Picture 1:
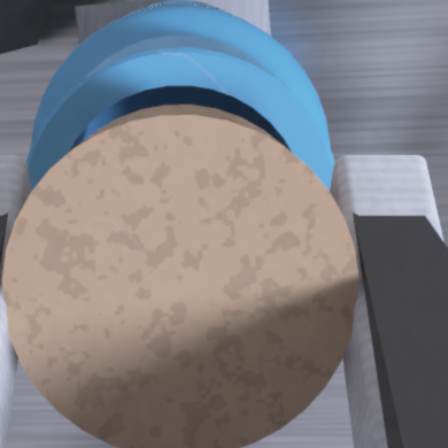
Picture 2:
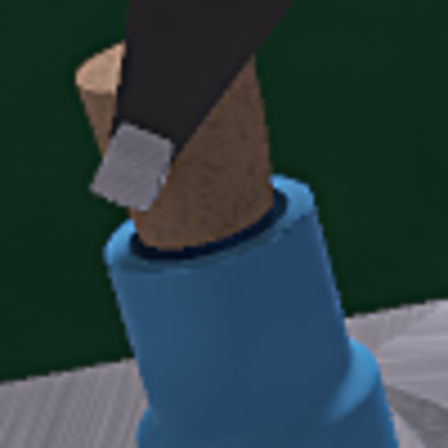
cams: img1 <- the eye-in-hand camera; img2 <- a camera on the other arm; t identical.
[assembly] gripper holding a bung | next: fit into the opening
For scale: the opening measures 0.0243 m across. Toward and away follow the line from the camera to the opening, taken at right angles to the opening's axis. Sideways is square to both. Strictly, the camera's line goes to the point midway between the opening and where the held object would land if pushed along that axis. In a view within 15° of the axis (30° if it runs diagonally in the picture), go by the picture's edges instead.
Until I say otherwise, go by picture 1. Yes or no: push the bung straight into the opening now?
Yes. It's lined up and straight, so slide it straight in.
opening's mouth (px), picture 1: [180, 211]
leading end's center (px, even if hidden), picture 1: [180, 213]
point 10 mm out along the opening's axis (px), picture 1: [180, 235]
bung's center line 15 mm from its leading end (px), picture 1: [180, 251]
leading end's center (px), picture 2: [207, 215]
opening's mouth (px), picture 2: [209, 222]
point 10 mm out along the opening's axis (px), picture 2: [193, 164]
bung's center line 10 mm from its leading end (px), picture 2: [191, 157]
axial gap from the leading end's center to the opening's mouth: 1.1 mm
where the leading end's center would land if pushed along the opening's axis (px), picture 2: [209, 222]
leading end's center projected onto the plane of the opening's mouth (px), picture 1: [180, 211]
